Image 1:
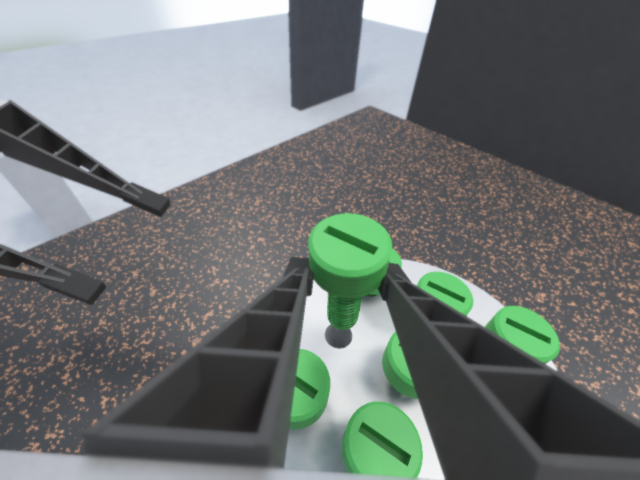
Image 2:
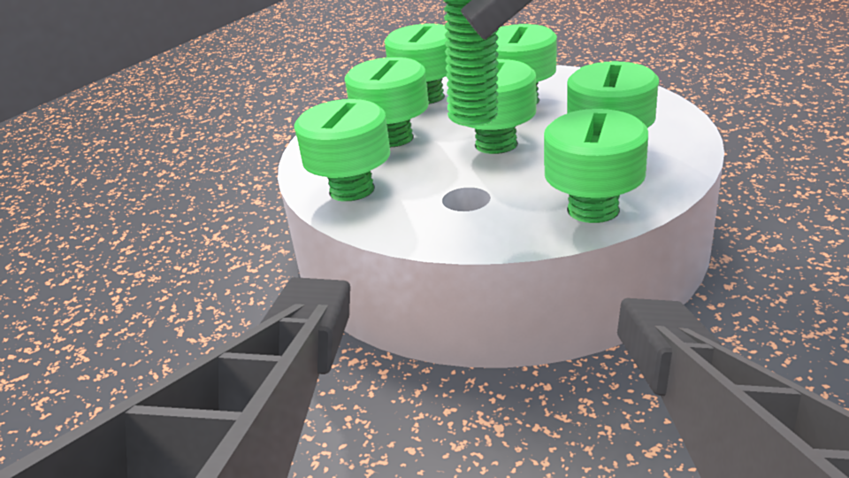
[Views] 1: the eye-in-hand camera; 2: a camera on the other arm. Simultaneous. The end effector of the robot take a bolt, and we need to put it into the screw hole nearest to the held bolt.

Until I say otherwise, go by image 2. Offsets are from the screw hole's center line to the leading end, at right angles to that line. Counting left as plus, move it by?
4 mm
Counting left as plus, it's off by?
-4 mm
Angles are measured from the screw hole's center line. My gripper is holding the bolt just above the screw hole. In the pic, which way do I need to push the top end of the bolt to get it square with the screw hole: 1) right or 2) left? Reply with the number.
2
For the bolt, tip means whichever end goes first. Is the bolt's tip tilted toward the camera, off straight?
No.
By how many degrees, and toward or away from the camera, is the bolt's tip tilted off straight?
2 degrees, away from the camera.
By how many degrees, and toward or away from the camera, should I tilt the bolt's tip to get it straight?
2 degrees, toward the camera.
